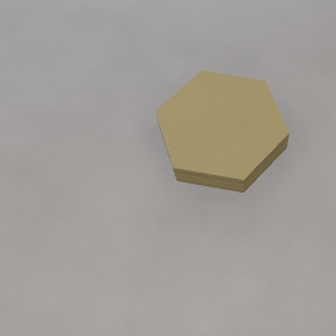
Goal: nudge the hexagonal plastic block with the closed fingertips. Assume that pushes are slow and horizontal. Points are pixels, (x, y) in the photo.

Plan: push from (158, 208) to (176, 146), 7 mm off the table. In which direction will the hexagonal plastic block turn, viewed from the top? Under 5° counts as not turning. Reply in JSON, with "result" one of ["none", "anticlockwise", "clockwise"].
{"result": "clockwise"}
